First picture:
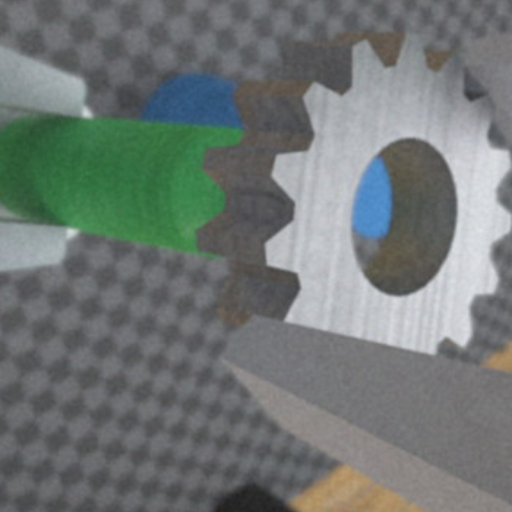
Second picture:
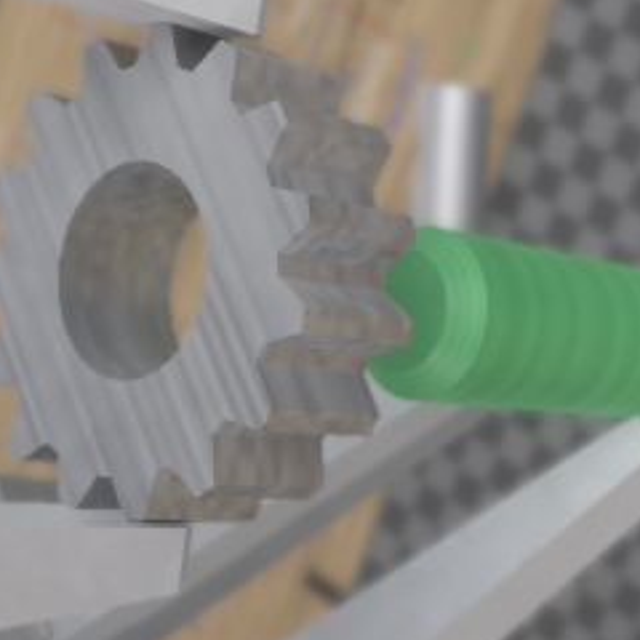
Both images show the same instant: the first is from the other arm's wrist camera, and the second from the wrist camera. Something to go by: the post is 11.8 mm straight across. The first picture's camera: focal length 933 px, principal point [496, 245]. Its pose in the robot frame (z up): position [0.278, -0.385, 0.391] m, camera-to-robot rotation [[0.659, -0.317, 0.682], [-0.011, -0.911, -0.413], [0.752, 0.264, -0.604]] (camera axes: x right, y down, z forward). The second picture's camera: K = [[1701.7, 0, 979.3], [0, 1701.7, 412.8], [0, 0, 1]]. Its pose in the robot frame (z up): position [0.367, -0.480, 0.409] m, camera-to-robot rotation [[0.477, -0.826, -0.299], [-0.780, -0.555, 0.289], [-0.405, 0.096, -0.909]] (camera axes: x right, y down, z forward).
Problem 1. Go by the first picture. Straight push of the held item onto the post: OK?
Yes. It's lined up and straight, so slide it straight on.
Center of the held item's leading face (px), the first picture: [339, 208]
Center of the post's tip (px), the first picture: [241, 195]
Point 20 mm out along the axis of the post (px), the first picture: [411, 218]
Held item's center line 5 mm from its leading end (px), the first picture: [385, 214]
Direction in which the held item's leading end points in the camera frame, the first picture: [-0.81, -0.12, 0.58]
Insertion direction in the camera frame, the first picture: [-0.81, -0.12, 0.58]
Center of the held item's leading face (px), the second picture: [241, 286]
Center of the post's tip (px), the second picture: [399, 309]
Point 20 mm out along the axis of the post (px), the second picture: [124, 269]
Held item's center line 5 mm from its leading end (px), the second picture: [167, 276]
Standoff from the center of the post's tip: 12.3 mm
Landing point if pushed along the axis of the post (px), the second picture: [399, 309]
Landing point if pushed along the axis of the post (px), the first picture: [241, 195]
